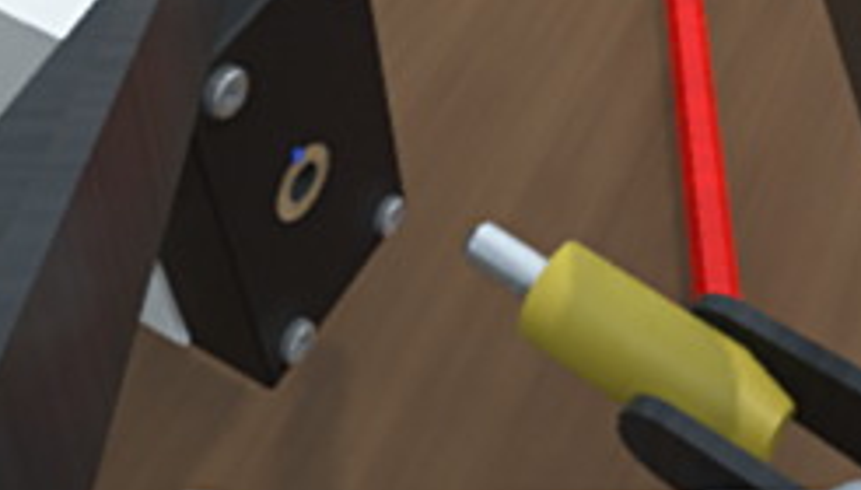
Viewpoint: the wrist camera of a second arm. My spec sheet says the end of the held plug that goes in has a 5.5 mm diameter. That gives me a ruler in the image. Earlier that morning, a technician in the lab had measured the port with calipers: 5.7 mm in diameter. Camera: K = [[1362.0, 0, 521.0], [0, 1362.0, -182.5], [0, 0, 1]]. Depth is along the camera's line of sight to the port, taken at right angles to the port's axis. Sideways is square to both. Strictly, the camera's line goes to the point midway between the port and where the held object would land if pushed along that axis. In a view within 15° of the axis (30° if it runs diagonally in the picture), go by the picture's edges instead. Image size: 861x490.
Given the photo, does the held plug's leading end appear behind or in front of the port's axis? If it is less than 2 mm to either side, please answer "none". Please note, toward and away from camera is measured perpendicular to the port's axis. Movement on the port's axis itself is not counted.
In front
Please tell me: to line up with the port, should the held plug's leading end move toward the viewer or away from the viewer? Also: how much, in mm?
Away, 3 mm
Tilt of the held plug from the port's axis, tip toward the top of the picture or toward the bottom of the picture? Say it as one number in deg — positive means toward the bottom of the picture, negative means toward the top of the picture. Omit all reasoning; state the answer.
-6
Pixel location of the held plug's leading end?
x=473, y=239
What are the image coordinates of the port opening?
x=303, y=182
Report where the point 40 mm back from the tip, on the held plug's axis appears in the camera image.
x=772, y=435
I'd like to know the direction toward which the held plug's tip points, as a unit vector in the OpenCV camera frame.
[-0.81, -0.38, 0.45]
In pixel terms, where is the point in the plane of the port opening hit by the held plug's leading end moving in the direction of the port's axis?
x=304, y=156
